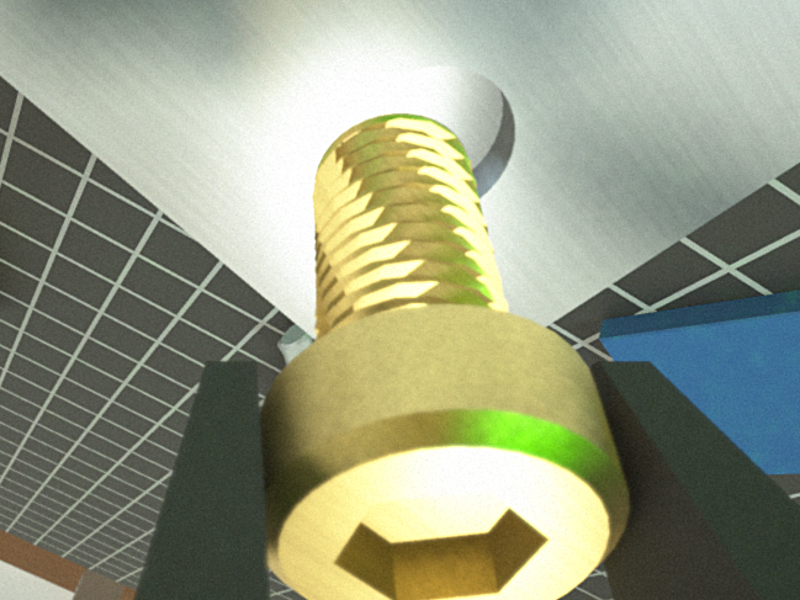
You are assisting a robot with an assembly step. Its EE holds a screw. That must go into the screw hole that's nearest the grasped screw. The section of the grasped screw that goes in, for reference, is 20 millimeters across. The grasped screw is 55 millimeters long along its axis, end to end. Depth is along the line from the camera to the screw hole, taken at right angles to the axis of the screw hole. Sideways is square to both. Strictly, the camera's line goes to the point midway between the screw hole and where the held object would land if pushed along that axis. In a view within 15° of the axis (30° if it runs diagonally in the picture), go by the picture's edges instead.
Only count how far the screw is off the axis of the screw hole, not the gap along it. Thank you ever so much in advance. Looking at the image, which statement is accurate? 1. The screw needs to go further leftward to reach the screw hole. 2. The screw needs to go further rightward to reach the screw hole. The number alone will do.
2
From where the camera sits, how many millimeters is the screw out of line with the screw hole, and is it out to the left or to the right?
5.9 mm, to the left
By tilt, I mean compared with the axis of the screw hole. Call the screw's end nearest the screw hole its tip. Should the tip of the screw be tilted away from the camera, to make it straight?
Yes
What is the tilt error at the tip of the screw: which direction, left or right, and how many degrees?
Right, 4°
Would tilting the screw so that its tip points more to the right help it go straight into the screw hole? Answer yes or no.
no
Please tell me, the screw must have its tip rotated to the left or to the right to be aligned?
To the left.
